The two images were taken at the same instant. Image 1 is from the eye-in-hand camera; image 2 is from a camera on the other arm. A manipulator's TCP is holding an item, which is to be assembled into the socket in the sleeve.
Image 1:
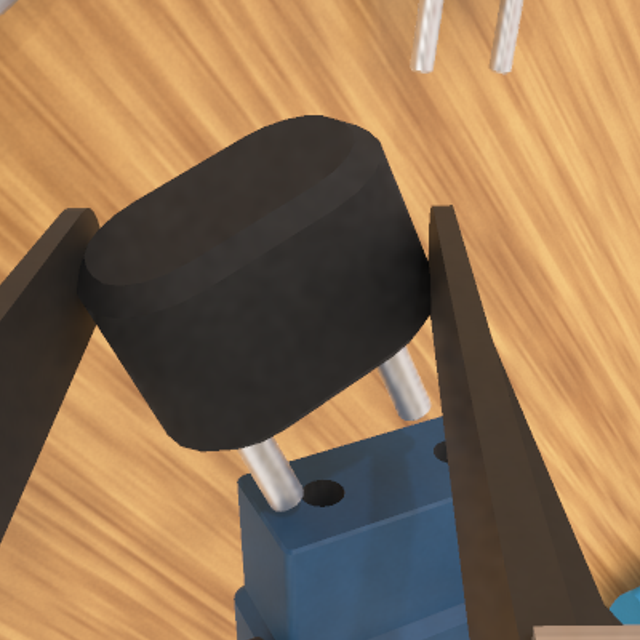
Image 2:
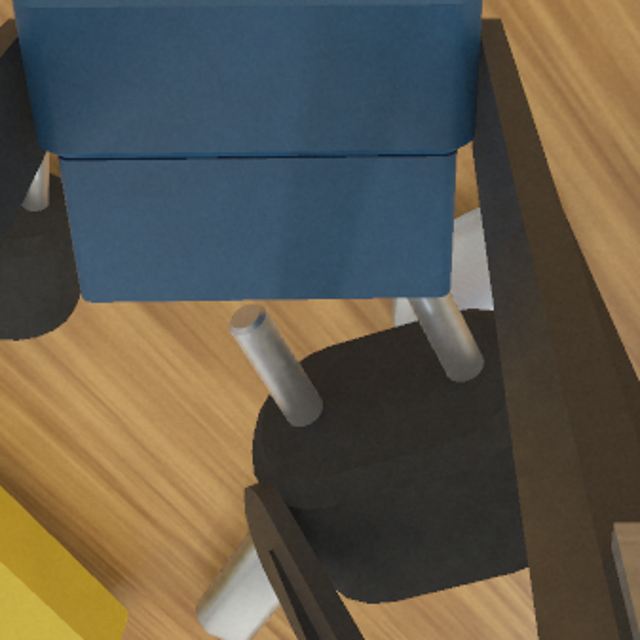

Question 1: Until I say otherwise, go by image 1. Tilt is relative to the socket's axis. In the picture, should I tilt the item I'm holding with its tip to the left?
Yes
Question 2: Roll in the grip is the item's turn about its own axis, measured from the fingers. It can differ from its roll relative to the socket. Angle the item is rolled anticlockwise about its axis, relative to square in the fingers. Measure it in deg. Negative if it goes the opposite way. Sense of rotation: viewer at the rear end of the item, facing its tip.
29
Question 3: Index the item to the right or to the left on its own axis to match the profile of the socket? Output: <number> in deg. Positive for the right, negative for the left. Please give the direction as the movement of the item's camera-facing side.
-1
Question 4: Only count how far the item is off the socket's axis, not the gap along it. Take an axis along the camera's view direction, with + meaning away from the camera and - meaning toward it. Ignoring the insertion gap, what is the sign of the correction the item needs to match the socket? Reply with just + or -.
+
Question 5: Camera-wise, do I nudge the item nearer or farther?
farther
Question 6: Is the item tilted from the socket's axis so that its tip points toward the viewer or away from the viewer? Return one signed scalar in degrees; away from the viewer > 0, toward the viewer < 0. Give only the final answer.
10
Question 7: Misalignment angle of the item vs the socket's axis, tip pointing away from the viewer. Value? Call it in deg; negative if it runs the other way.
10
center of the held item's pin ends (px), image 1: (353, 454)
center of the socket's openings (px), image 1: (390, 471)
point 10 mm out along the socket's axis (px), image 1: (390, 404)
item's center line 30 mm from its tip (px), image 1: (254, 263)
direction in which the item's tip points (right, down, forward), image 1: [0.34, 0.77, 0.53]
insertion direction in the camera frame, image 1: [0.01, 0.91, 0.42]
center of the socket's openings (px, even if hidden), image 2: (270, 245)
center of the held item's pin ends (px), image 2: (328, 291)
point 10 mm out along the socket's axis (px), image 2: (274, 316)
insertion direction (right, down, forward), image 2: [0.00, -0.84, -0.54]
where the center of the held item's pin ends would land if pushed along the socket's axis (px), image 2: (327, 252)
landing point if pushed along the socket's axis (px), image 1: (353, 490)
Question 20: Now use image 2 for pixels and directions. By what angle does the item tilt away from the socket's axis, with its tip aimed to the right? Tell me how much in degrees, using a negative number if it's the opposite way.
-22
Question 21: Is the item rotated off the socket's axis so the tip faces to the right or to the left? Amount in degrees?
left, 22 deg
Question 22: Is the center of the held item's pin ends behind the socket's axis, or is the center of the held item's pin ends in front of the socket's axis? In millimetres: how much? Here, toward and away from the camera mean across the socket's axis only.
in front, 1.6 mm
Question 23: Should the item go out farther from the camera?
Yes
